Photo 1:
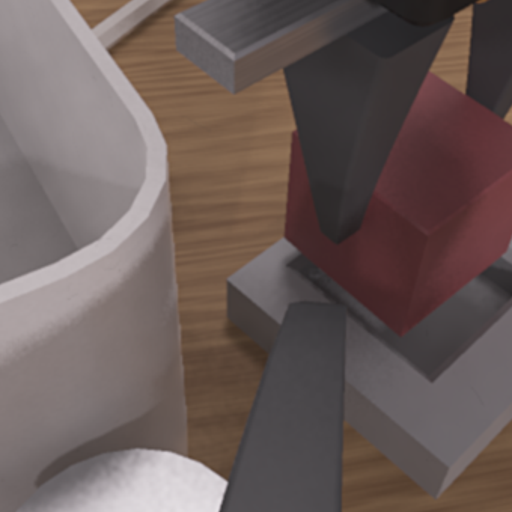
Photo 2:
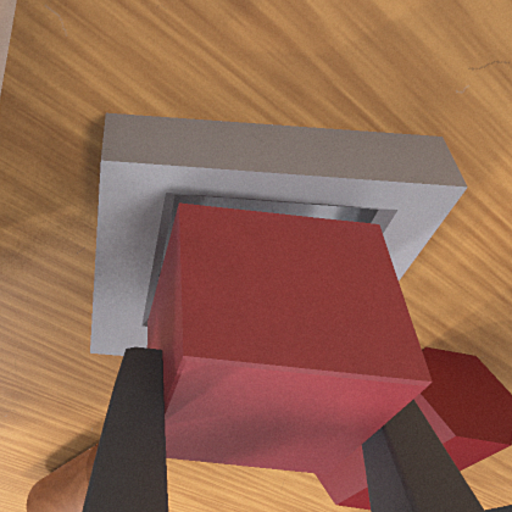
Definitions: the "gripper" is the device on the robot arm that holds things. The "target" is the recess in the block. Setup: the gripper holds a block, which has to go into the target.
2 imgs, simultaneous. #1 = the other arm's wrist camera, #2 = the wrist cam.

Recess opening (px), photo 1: [417, 269]
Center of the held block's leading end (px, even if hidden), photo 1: [395, 246]
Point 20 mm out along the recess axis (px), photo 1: [434, 206]
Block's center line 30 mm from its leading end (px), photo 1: [418, 143]
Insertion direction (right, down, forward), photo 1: [-0.05, 0.64, 0.77]
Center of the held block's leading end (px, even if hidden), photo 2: [248, 276]
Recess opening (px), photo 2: [251, 276]
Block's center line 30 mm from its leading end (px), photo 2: [266, 419]
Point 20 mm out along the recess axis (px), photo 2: [261, 358]
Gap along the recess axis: 4.9 mm
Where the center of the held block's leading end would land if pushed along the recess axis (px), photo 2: [246, 257]
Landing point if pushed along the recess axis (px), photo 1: [391, 260]

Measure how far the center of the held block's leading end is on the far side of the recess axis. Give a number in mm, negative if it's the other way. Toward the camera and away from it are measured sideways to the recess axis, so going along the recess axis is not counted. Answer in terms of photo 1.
0.6

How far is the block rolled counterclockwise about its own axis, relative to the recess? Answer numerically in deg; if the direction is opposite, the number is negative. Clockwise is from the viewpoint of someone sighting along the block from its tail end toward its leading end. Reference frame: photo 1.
-2
